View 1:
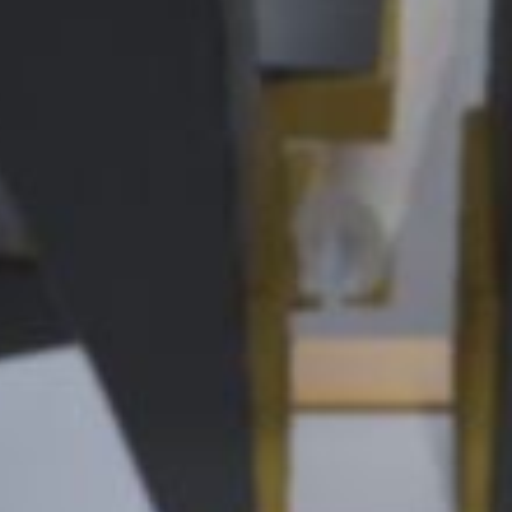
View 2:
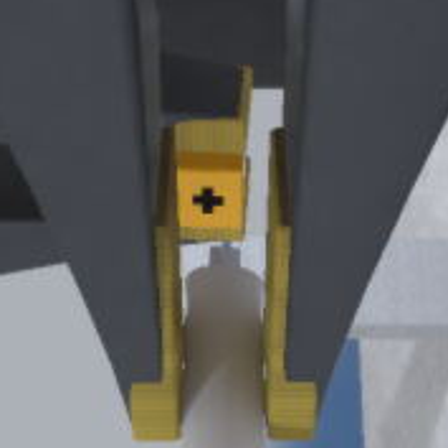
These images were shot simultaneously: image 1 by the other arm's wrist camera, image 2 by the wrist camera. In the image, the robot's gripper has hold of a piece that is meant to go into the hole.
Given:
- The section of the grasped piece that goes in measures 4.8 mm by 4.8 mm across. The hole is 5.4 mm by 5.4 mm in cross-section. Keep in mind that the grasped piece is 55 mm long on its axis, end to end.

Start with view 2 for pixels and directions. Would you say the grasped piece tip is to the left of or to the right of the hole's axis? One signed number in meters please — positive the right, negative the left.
0.003
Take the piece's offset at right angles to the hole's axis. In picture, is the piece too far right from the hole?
Yes
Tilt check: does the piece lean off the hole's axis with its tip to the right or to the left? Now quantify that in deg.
3° left
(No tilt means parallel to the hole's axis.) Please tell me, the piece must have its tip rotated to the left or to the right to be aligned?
To the right.
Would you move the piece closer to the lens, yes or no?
No
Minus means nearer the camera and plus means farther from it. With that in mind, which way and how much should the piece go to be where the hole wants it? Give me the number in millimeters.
+4 mm
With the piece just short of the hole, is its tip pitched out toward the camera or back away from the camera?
Out toward the camera
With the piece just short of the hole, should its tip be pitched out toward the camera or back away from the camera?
Back away from the camera
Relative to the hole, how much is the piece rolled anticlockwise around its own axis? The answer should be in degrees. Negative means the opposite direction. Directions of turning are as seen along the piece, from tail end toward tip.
-8
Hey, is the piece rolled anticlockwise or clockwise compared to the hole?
Clockwise
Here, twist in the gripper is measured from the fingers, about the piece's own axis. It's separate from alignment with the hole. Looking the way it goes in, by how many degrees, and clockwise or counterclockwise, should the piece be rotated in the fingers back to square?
It should be rotated 8° counterclockwise back to square.
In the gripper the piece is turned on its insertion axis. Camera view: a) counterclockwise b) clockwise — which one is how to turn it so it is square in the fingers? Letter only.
a
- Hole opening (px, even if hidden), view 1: (372, 394)
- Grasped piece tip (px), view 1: (326, 287)
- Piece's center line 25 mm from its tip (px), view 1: (374, 141)
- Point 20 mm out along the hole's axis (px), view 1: (372, 246)
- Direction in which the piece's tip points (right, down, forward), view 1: [-0.17, 0.67, -0.72]
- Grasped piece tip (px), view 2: (225, 249)
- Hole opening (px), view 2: (207, 200)
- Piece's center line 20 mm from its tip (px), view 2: (223, 352)
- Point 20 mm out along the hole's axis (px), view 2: (200, 273)
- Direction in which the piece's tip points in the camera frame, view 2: [-0.01, -0.80, 0.61]
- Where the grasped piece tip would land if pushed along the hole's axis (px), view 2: (229, 180)
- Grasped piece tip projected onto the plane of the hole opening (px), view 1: (322, 429)
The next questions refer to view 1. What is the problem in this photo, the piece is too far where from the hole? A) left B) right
A
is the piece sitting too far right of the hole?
no
